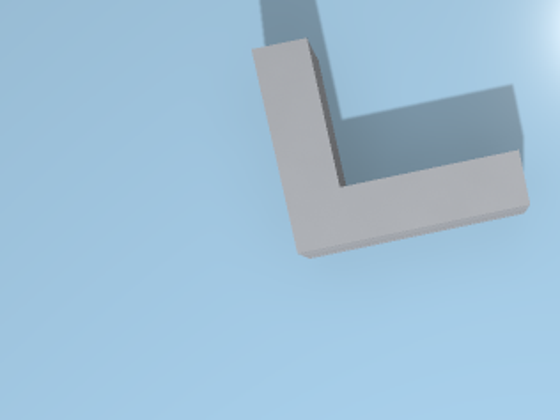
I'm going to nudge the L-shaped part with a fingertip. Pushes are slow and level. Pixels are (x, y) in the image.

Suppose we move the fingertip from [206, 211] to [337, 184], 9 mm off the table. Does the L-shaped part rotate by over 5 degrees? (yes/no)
no
